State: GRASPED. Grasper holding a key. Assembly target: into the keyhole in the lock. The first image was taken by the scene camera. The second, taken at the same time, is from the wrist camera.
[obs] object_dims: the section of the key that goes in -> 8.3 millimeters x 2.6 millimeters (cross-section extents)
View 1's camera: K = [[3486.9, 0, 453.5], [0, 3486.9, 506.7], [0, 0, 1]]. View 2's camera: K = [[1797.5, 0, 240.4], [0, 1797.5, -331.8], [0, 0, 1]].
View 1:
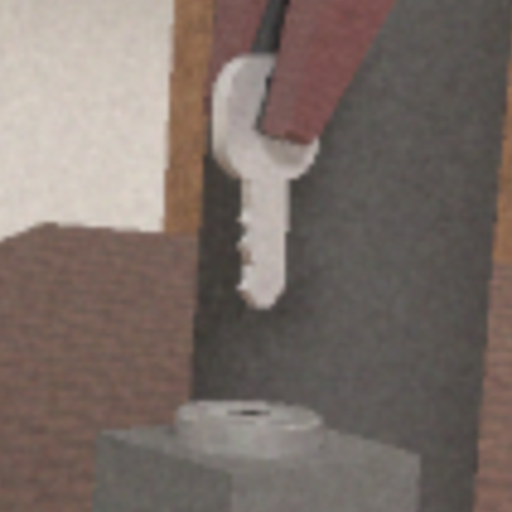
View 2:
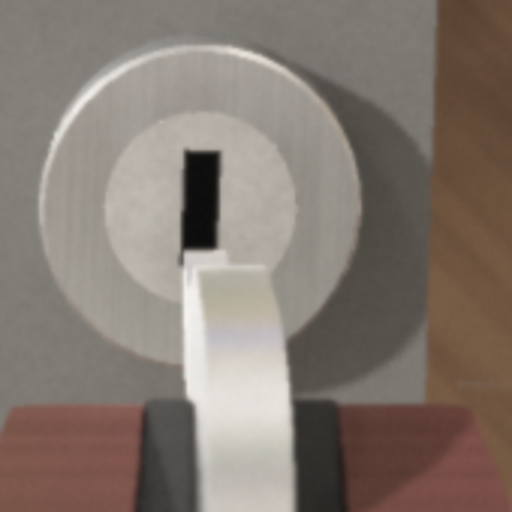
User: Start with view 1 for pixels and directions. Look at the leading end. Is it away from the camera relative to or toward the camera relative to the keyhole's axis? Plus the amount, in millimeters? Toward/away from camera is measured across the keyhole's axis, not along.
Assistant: Away, 0.5 mm
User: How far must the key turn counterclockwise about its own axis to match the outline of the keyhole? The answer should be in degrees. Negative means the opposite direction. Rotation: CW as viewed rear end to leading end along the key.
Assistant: -2
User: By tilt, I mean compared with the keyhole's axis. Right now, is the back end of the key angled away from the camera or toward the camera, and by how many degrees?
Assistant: Away from the camera, 2 degrees
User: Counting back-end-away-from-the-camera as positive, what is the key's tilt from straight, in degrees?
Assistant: 2 degrees
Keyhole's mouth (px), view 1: (249, 413)
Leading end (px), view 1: (259, 306)
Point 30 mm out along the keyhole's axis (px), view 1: (259, 235)
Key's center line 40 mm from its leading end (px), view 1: (269, 64)
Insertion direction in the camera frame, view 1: [-0.07, 0.98, 0.20]
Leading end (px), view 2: (203, 294)
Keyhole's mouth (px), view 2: (200, 208)
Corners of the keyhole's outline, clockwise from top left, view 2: (183, 149), (221, 150), (217, 266), (179, 265)
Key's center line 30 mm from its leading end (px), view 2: (234, 496)
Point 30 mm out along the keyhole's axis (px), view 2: (206, 345)
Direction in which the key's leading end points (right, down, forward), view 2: [-0.07, 0.02, 1.00]
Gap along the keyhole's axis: 18.1 mm
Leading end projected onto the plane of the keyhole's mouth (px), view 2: (200, 218)
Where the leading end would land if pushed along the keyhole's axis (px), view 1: (253, 412)
